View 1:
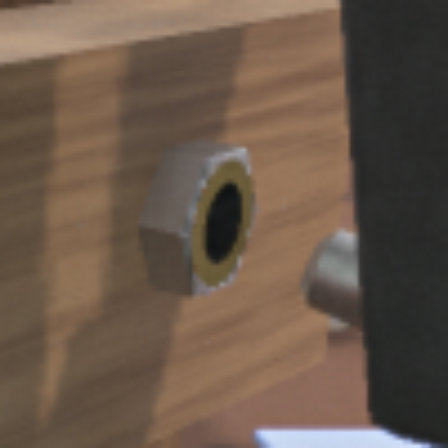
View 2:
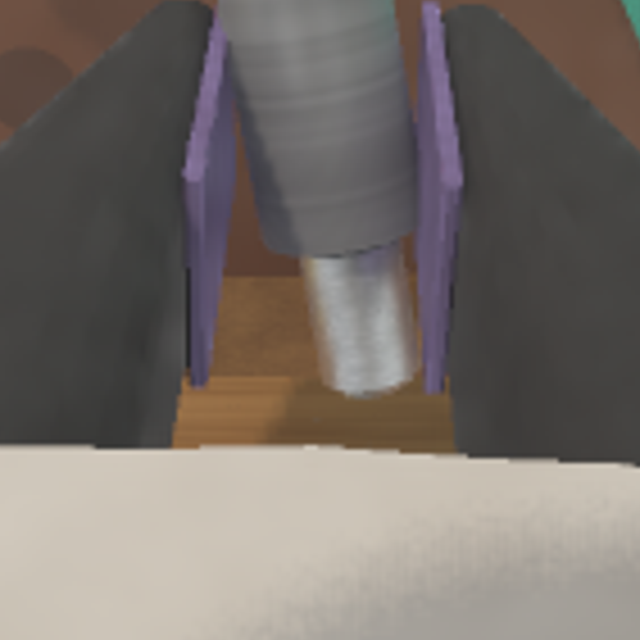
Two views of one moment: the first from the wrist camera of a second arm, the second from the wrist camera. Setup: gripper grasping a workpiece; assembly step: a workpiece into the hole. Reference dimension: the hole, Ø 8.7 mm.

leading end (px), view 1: (312, 262)
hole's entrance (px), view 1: (223, 223)
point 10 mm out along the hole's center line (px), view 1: (310, 241)
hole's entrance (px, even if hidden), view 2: (268, 505)
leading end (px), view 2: (373, 383)
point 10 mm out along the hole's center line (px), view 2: (265, 422)
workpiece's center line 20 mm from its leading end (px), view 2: (332, 154)
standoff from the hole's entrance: 14 mm
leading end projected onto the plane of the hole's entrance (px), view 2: (371, 507)
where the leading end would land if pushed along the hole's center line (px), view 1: (182, 234)
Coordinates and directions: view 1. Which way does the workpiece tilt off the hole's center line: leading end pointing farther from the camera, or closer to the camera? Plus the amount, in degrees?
13 degrees closer
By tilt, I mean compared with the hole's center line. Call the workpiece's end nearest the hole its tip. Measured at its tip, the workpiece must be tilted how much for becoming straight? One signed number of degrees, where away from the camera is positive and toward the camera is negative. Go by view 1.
+13°
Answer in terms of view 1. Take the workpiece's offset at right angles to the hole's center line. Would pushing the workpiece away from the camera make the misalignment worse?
No
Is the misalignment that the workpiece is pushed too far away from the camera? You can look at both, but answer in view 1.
No
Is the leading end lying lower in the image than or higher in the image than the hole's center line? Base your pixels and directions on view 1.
lower
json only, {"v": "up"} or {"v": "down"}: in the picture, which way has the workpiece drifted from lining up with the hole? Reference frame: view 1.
{"v": "down"}
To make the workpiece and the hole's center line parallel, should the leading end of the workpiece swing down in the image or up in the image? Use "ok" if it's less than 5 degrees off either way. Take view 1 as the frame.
down
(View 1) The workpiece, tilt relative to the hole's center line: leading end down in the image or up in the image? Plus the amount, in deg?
12 degrees up
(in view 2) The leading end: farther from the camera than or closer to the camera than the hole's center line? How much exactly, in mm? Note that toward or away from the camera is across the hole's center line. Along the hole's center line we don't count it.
0 mm
